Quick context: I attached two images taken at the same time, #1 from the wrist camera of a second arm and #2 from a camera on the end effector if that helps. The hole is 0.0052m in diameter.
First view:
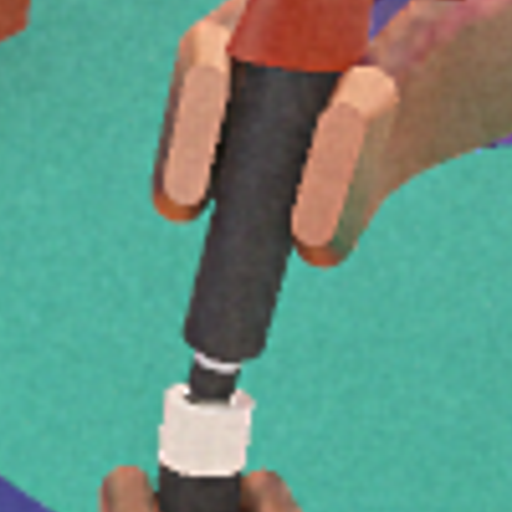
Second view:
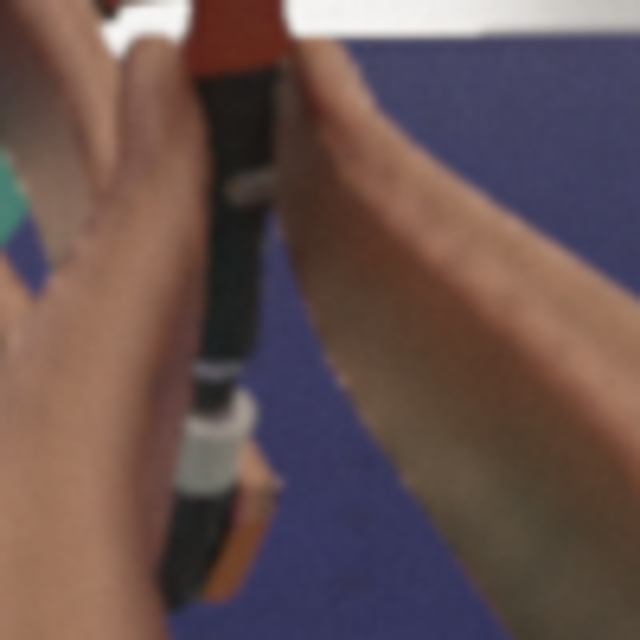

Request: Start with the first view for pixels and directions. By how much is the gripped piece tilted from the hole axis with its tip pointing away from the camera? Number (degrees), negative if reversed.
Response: +10
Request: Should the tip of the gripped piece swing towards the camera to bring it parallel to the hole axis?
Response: yes
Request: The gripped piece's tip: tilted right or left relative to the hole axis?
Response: left
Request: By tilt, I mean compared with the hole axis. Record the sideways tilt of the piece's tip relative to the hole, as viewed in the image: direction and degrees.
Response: Left, 7°
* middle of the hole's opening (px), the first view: (208, 397)
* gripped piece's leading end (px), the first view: (210, 389)
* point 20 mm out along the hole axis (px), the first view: (232, 198)
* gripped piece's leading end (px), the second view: (209, 397)
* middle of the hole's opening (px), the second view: (207, 404)
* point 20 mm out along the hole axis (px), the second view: (261, 226)
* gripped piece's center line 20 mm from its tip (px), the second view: (224, 200)
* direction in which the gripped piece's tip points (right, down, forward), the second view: [-0.02, 0.93, 0.38]
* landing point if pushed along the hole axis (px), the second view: (207, 405)
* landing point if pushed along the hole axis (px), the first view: (209, 397)
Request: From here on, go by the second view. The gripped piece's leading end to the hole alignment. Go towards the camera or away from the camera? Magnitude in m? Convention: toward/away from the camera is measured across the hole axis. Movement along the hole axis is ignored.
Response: 0.0001 m away
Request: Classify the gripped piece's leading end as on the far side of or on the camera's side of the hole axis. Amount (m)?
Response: 0.0001 m to the camera's side
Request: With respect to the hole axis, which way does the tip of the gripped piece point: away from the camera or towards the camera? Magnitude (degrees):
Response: 5° towards
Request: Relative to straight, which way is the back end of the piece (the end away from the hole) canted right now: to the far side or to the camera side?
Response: Far side
